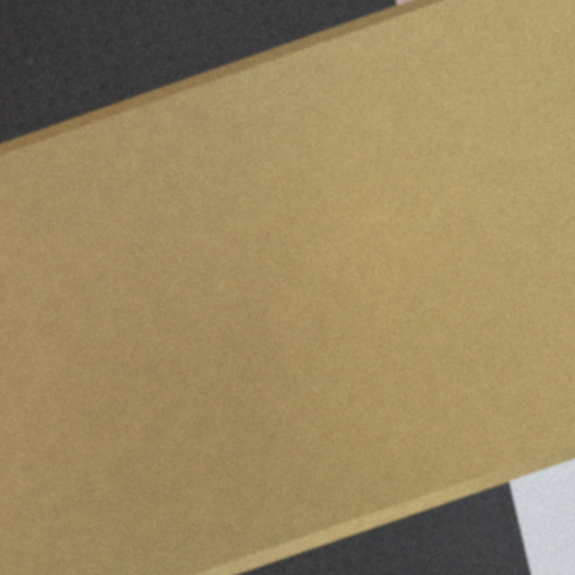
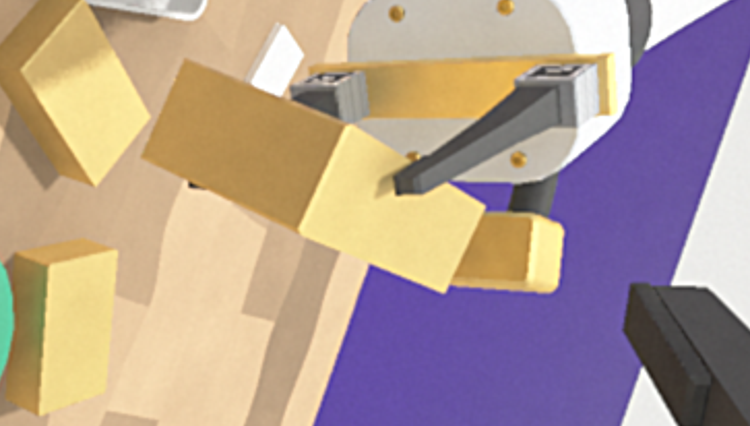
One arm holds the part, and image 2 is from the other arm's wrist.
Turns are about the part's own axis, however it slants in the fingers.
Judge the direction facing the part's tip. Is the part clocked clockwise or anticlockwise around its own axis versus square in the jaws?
Clockwise
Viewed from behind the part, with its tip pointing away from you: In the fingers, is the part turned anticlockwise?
Yes
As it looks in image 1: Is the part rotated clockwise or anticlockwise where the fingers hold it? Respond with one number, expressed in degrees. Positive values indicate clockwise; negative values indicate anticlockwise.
-19
